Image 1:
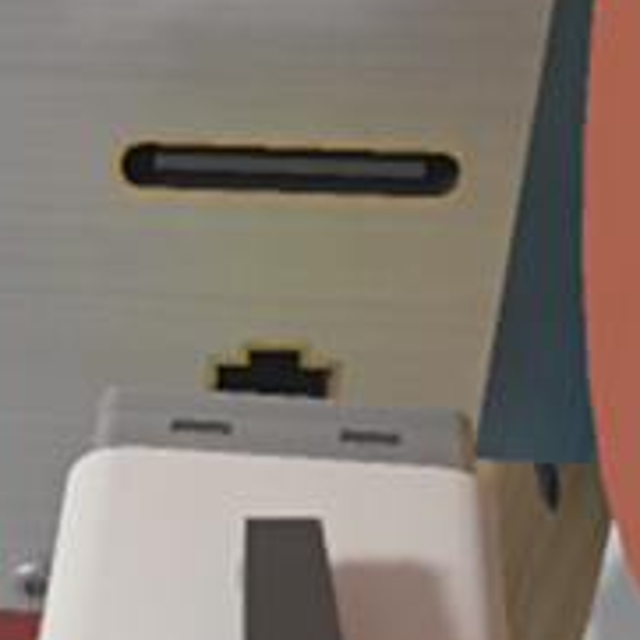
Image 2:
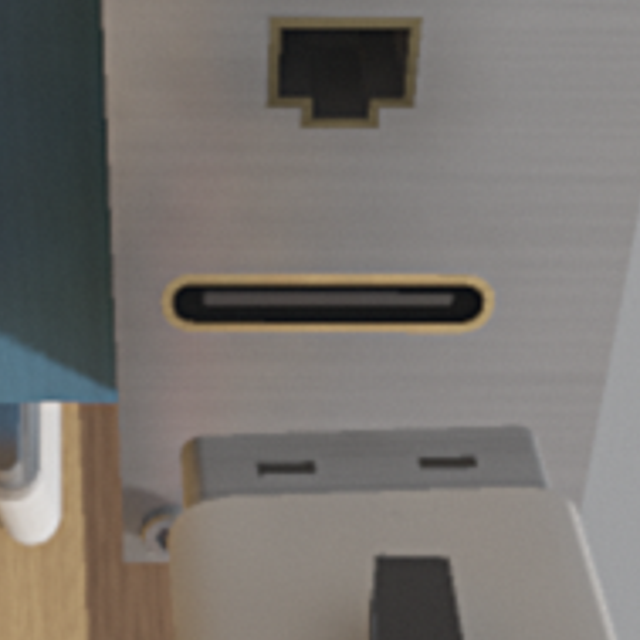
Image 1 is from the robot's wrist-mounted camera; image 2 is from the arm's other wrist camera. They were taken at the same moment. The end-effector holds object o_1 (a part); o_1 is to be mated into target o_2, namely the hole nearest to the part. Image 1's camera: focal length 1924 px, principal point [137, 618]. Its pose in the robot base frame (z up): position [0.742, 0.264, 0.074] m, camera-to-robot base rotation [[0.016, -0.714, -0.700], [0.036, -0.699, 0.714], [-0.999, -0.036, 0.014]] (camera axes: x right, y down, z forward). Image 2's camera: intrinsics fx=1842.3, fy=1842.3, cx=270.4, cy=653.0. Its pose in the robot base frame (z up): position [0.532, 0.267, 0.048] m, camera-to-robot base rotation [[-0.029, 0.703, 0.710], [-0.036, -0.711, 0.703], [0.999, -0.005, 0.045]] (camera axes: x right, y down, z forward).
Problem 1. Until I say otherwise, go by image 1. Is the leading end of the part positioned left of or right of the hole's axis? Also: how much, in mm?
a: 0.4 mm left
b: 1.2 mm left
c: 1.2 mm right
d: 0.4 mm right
b

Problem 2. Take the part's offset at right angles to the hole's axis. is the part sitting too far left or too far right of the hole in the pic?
too far left
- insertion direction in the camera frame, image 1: [0.04, -0.70, 0.71]
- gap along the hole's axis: 31.0 mm
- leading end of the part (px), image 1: [285, 417]
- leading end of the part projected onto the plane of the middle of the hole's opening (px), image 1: [279, 220]
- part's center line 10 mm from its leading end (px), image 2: [372, 523]
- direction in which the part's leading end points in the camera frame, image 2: [-0.08, -0.72, 0.69]

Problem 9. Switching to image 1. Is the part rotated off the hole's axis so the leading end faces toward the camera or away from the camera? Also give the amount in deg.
away, 1 degree
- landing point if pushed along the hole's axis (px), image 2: [337, 256]
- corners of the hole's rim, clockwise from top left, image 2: [172, 281], [485, 283], [480, 324], [173, 323]
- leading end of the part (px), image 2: [358, 449]

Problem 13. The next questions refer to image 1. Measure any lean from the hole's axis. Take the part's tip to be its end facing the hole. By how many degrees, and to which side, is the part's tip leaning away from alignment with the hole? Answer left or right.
3 degrees, right

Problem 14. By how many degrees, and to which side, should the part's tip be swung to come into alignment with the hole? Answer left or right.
3 degrees, left
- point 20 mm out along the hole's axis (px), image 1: [294, 290]

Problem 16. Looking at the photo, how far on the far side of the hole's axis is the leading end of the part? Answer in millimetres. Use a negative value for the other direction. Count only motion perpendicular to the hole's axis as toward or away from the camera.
5.6

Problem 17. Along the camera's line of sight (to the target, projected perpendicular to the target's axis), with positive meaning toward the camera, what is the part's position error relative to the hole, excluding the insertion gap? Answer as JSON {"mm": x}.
{"mm": -5.6}
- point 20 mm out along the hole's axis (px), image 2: [340, 423]
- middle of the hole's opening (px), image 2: [328, 303]
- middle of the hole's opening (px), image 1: [290, 170]

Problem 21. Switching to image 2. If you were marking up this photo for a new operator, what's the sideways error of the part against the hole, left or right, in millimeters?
Right, 1.4 mm

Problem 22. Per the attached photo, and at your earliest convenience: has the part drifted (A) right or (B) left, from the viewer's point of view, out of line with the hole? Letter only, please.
A

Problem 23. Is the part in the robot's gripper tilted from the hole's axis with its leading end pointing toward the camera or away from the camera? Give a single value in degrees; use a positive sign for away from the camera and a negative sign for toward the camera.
-1

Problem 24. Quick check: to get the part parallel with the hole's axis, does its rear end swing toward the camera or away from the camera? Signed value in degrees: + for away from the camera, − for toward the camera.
-1
